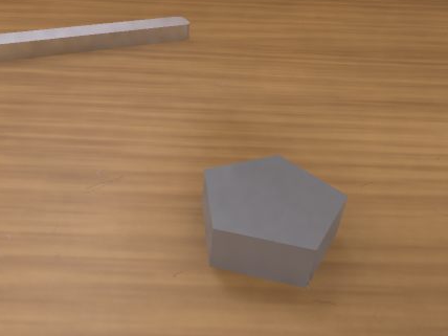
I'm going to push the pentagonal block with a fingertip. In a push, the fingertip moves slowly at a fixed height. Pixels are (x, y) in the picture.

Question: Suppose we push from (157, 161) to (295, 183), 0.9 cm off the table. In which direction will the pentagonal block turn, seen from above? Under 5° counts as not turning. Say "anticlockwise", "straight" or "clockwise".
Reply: clockwise
